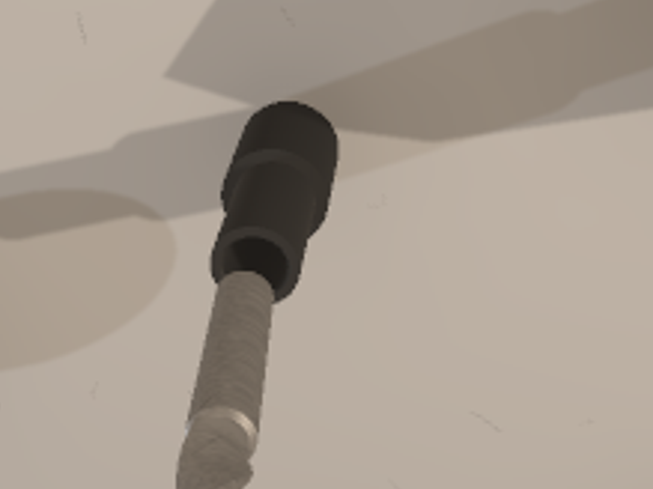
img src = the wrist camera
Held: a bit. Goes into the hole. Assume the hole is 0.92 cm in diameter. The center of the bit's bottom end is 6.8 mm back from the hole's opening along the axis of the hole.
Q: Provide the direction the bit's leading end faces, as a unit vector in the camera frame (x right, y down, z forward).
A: [0.02, -0.44, 0.90]
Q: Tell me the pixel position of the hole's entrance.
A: (254, 267)
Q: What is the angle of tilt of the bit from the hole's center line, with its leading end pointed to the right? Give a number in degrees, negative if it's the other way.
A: -3
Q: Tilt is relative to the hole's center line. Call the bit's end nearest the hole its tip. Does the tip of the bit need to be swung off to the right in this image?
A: Yes.
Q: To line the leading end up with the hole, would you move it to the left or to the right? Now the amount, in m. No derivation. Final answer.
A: Right, 0.0002 m
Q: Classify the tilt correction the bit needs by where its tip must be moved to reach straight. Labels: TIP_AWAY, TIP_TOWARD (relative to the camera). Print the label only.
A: TIP_TOWARD
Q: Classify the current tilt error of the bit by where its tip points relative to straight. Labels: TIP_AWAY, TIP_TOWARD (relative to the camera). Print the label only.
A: TIP_AWAY
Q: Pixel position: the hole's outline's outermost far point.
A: (246, 294)
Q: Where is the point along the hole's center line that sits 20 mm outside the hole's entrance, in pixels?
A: (231, 347)
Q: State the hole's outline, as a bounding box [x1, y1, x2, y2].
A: [221, 237, 288, 296]
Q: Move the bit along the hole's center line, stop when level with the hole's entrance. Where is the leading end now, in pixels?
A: (252, 269)
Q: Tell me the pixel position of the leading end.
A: (245, 294)
